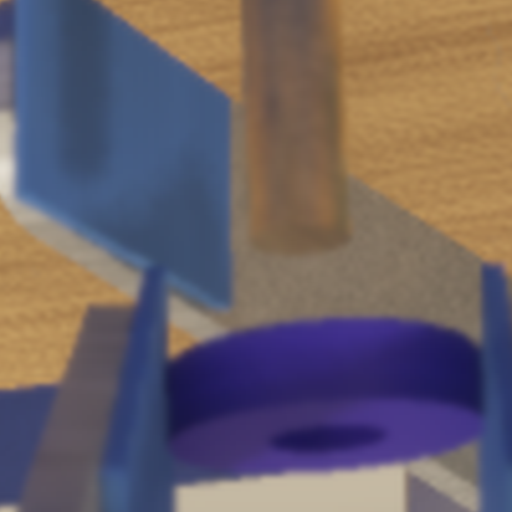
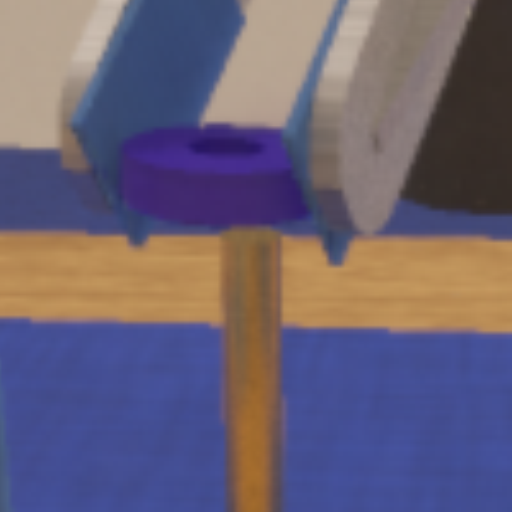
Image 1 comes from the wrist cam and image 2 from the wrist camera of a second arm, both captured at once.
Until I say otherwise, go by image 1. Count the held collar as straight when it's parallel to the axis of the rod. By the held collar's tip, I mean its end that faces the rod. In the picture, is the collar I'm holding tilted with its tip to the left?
Yes
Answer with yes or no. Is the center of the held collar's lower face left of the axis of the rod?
No
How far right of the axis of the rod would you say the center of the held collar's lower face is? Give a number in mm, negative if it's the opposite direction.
1.1
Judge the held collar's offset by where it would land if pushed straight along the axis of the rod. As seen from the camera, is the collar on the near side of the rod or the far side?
far
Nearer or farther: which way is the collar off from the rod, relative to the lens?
Farther
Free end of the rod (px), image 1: (299, 240)
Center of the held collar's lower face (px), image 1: (322, 359)
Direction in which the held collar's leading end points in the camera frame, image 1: [-0.08, -0.96, 0.26]
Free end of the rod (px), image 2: (250, 235)
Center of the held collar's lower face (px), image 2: (226, 199)
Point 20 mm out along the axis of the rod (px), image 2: (246, 33)
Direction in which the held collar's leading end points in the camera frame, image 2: [-0.04, 0.93, 0.36]
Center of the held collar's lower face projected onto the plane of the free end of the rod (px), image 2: (227, 255)
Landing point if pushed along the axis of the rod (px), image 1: (318, 274)
